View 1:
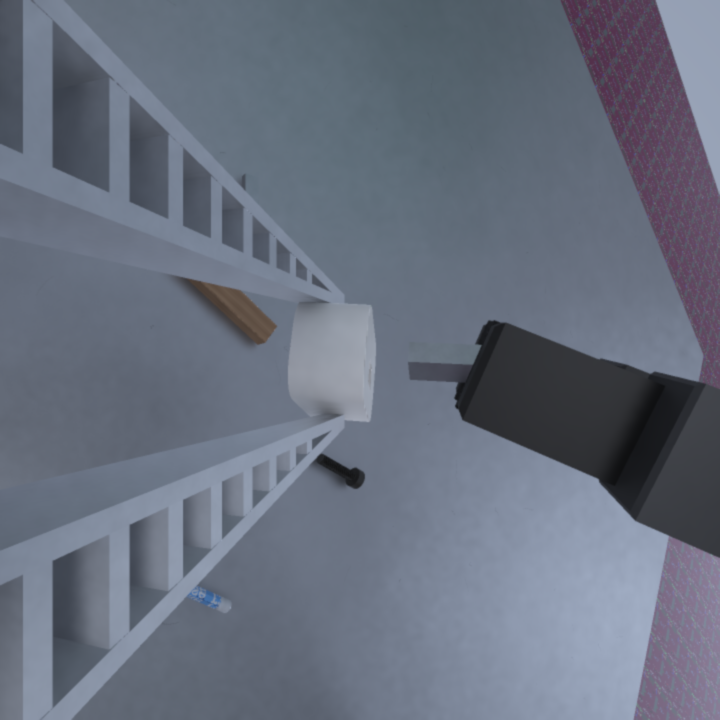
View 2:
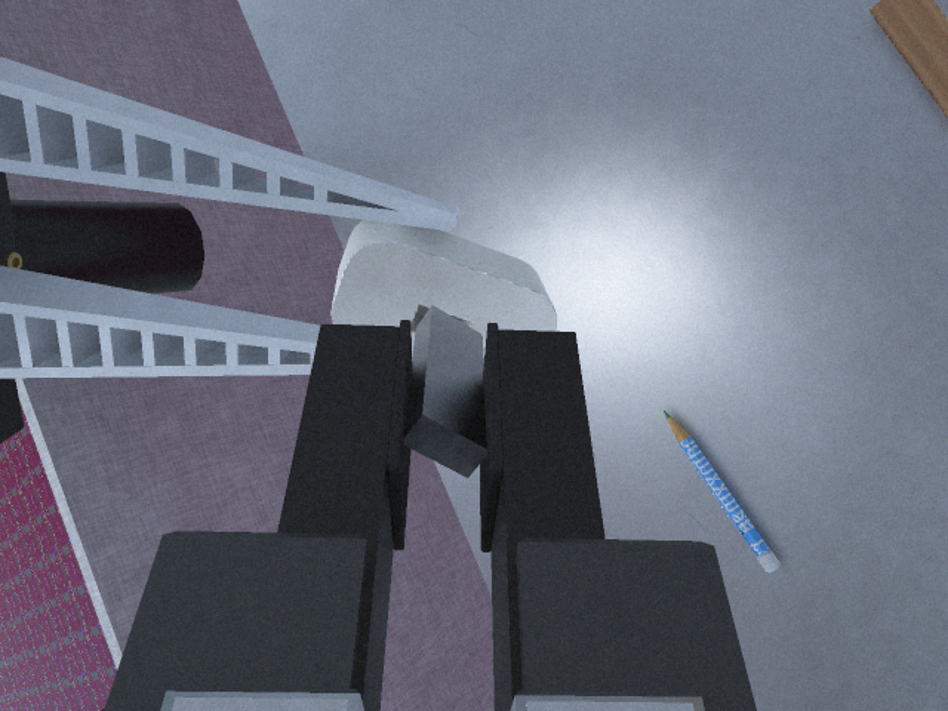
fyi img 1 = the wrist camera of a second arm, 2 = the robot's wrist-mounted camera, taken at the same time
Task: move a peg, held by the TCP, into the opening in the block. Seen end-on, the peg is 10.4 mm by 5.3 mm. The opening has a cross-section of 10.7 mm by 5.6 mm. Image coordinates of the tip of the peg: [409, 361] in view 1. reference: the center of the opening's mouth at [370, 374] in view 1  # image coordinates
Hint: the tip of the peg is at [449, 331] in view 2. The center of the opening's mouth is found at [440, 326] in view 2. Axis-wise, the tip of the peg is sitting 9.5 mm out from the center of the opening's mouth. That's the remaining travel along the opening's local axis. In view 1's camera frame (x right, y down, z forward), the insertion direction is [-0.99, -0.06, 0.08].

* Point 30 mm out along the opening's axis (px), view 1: [493, 383]
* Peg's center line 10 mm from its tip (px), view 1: [450, 363]
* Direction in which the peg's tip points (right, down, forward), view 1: [-0.98, -0.05, 0.17]
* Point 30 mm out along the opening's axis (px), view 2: [453, 416]
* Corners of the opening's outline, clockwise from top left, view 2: [419, 305], [471, 322], [460, 346], [409, 330]
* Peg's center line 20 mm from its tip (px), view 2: [447, 389]
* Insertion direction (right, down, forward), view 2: [-0.11, -0.49, 0.86]
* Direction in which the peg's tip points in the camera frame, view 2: [-0.02, -0.47, 0.88]
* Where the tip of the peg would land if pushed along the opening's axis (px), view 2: [445, 307]
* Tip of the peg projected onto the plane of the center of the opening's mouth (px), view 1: [371, 359]
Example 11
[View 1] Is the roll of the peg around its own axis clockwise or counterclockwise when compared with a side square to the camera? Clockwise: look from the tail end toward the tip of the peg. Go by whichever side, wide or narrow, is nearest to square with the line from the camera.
Clockwise
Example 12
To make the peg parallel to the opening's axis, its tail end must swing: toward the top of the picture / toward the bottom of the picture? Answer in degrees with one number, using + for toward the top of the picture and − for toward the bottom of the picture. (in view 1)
-1
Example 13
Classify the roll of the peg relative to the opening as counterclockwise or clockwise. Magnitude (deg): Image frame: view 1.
Clockwise, 11°
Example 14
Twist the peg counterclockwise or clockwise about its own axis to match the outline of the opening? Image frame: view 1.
Counterclockwise
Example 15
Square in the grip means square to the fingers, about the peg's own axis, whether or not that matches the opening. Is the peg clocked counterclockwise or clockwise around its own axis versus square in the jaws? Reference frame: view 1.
Clockwise
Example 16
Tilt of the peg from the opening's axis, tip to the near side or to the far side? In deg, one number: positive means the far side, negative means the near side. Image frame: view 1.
5
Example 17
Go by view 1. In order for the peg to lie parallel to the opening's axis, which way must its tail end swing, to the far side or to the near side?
Far side
